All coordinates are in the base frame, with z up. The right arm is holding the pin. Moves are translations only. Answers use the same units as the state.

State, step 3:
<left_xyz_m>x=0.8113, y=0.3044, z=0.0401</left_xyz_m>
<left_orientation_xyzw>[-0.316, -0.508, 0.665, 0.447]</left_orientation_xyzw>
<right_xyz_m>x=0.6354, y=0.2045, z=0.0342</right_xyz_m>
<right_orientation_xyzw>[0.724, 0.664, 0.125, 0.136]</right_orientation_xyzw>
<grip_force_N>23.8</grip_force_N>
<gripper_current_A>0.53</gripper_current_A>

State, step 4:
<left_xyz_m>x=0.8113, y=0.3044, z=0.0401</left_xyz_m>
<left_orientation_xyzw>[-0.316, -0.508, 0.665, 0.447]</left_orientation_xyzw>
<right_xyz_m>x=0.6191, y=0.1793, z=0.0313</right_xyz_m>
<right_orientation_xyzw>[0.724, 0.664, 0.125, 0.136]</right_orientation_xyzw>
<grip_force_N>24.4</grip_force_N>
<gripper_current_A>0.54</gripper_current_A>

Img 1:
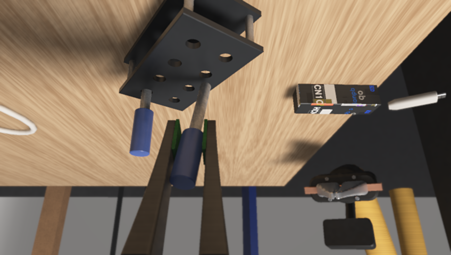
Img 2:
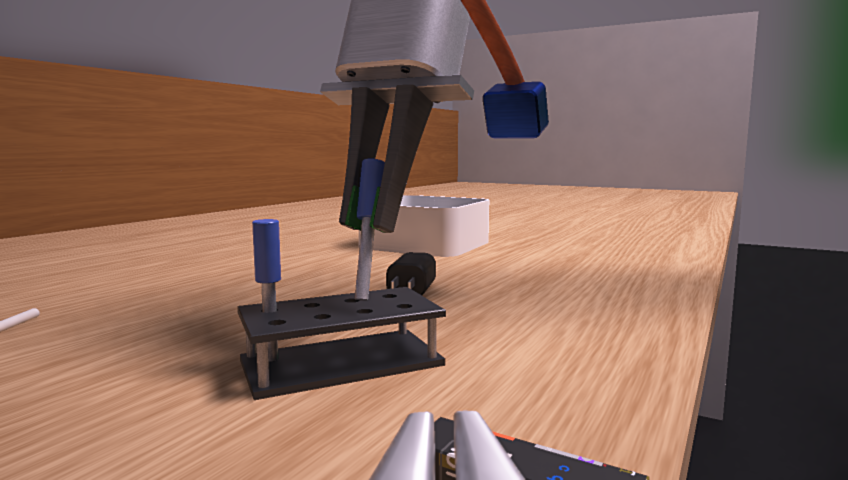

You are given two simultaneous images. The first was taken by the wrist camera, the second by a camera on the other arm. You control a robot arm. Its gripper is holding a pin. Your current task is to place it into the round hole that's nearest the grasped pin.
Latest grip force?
24.4 N

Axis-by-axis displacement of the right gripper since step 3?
x=-0.0163, y=-0.0252, z=-0.0029

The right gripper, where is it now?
x=0.6191, y=0.1793, z=0.0313
